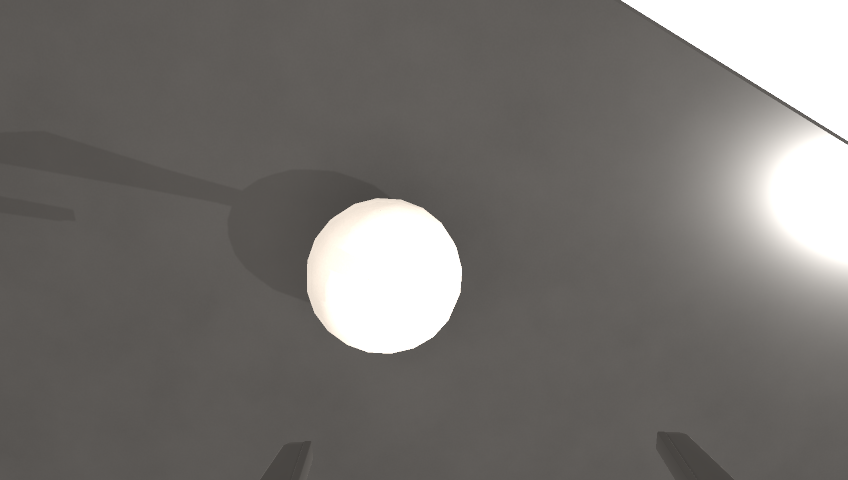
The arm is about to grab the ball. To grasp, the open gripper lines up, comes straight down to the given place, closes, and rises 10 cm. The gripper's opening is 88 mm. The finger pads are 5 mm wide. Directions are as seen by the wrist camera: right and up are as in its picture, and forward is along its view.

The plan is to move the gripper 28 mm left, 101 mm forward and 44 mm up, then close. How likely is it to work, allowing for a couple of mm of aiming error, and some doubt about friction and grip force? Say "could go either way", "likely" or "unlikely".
likely

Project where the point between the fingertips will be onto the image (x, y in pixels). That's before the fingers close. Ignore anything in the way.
(394, 260)
